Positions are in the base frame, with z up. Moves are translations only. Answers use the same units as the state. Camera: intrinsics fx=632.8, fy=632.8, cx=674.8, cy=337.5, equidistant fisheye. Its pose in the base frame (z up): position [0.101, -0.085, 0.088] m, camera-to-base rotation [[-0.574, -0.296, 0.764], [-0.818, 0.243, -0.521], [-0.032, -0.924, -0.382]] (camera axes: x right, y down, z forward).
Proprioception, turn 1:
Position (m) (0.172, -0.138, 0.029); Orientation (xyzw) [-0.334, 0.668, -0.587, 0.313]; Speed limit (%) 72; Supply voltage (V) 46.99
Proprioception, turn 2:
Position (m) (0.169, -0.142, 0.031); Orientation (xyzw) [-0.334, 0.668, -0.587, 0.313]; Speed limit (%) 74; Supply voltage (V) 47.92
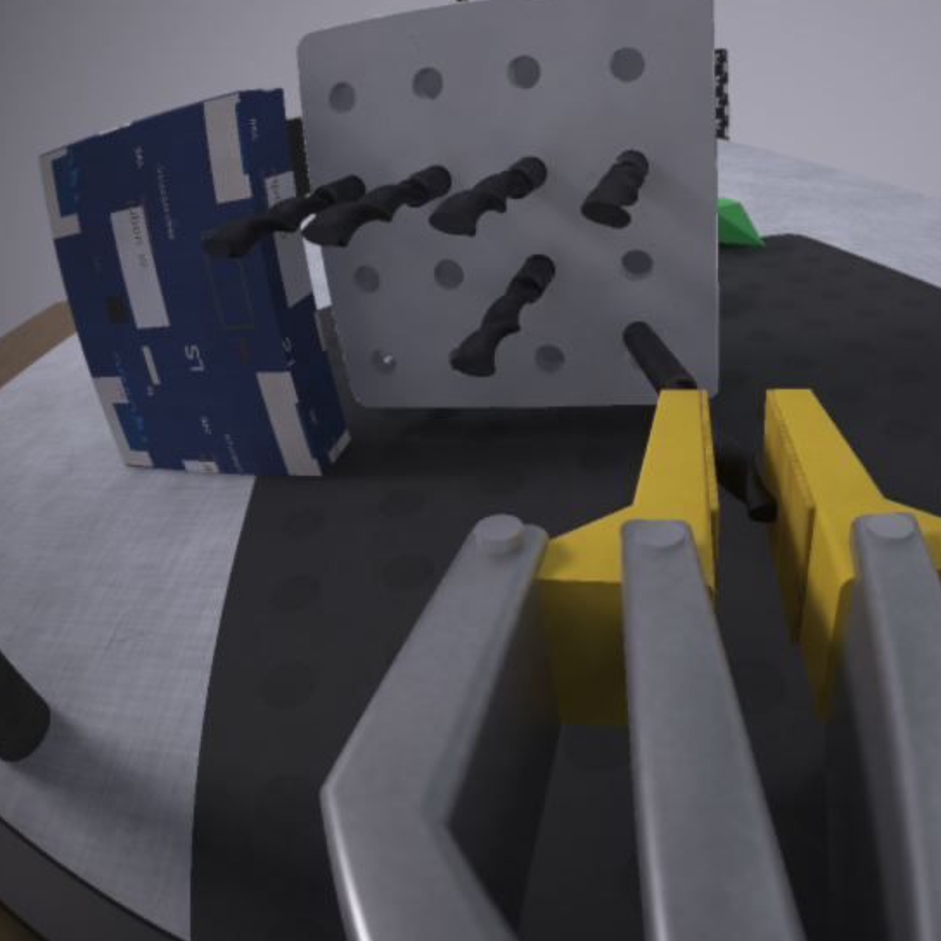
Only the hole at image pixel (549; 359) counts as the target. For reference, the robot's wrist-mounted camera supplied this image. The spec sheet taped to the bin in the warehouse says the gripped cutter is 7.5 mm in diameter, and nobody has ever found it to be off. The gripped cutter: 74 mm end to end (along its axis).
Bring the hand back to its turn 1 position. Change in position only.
(0.003, 0.004, -0.002)

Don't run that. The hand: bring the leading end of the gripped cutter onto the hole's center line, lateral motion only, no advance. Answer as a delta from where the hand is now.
(0.013, 0.019, -0.008)
